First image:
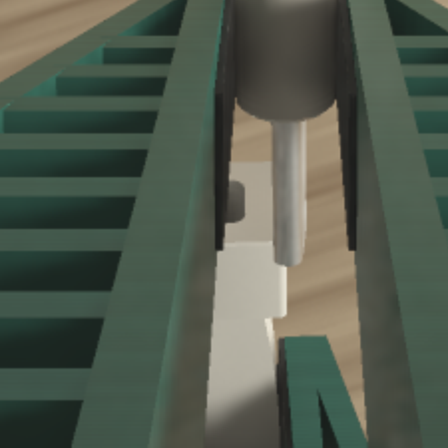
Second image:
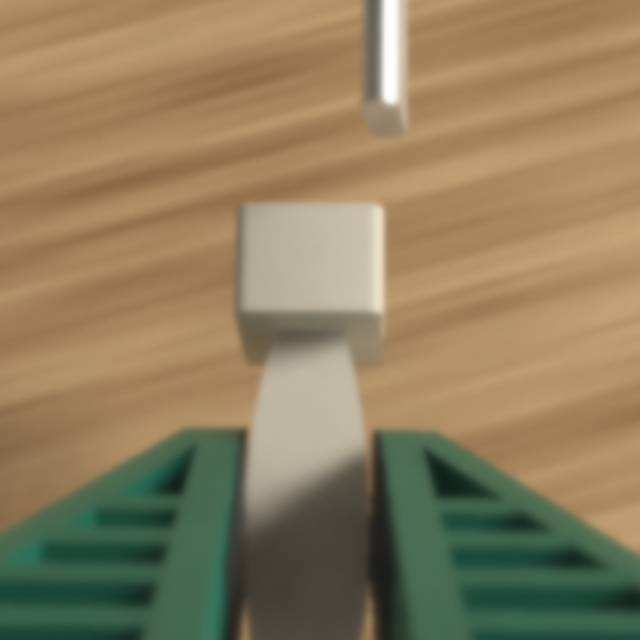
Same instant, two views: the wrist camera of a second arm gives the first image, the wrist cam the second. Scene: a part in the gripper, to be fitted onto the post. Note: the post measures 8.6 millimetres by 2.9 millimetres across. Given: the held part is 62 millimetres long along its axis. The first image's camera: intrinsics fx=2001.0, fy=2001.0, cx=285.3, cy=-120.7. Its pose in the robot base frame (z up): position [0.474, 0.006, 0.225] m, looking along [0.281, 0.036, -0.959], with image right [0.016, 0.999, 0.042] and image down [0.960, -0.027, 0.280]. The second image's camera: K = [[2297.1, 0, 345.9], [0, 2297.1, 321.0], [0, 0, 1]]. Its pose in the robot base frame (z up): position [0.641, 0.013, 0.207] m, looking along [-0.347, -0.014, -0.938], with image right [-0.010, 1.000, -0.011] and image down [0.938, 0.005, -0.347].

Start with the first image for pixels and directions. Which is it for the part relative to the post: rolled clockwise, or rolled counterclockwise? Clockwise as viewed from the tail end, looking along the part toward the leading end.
Clockwise
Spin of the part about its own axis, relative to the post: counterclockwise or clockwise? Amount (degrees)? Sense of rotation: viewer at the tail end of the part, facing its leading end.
Clockwise, 6°
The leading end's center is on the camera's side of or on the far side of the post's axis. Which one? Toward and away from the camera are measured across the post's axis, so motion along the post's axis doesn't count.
Far side
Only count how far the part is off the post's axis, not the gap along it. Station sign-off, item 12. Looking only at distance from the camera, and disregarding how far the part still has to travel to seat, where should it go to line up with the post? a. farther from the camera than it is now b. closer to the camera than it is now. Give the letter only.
b
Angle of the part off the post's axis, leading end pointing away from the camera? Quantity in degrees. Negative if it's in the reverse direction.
0
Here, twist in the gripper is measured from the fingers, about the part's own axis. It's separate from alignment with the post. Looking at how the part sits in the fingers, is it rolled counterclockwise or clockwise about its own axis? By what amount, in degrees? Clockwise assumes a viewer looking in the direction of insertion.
Counterclockwise, 2°
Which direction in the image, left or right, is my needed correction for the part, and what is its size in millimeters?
Right, 6.3 mm
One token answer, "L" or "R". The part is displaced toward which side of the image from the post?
L
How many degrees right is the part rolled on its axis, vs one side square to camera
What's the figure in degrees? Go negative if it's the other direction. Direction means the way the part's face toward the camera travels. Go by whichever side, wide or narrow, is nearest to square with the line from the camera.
0
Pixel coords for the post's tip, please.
[290, 243]
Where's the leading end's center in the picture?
[228, 201]
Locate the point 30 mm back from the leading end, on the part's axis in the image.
[234, 433]
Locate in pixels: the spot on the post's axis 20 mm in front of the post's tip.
[292, 412]
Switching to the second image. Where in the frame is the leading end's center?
[312, 235]
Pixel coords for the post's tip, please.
[384, 119]
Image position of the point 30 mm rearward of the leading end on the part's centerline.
[308, 589]
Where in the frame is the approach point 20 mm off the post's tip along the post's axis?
[383, 368]
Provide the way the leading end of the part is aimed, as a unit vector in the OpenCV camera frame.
[0.01, -0.96, 0.27]
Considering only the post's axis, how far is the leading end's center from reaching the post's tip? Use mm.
4.4 mm
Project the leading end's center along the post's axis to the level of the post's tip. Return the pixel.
[313, 186]
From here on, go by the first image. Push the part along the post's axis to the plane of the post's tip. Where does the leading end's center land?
[227, 165]
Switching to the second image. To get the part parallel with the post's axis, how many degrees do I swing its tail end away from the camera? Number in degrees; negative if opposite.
0
